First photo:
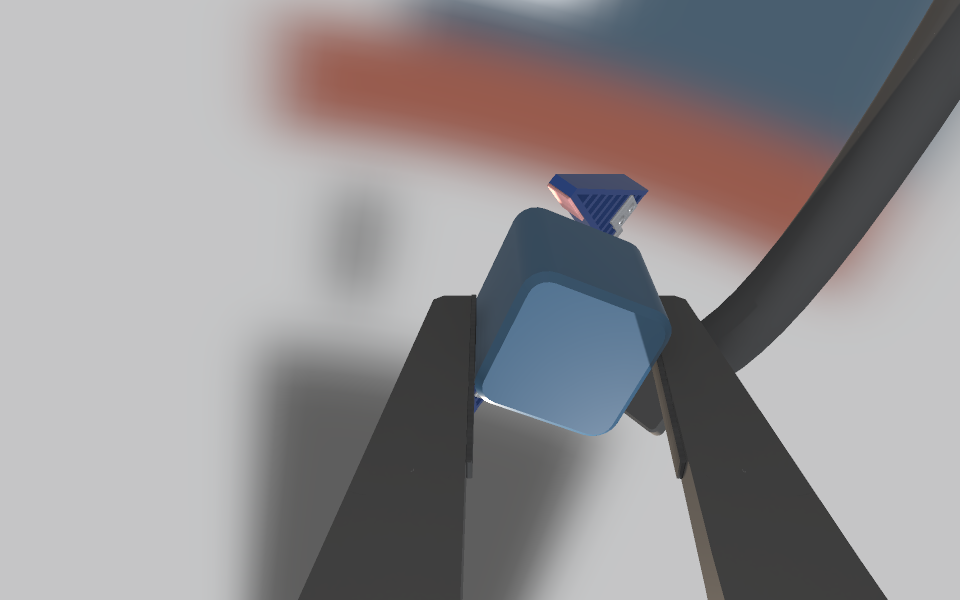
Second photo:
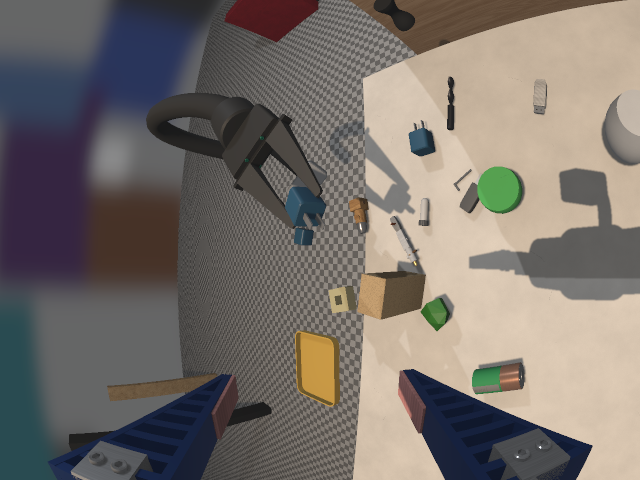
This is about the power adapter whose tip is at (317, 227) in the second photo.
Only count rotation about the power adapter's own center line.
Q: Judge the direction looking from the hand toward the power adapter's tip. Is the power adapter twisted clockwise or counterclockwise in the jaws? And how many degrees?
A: 23° clockwise

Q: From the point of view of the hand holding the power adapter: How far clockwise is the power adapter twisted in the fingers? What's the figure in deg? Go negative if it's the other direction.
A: 23

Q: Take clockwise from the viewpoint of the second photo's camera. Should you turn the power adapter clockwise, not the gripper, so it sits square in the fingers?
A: Yes

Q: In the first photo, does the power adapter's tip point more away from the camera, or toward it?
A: Away

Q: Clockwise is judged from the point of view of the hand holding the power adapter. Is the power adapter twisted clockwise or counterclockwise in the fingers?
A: Clockwise
